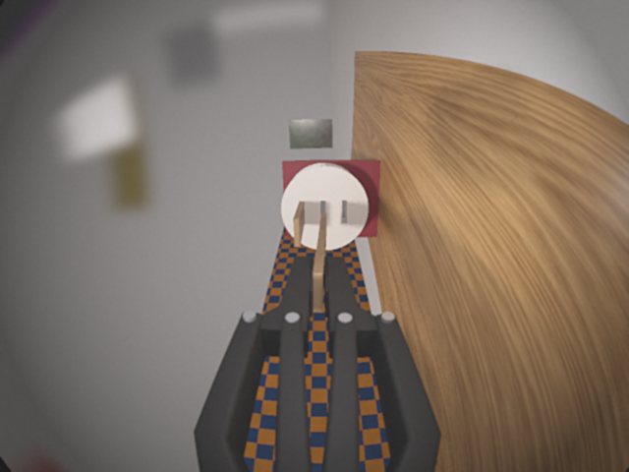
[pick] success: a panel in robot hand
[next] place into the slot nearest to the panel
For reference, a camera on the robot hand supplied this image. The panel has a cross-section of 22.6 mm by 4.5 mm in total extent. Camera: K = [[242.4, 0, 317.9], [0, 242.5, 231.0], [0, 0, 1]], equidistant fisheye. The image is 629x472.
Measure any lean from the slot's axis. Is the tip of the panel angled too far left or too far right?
Too far right

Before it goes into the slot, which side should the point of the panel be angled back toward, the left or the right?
It should be angled back toward the left.
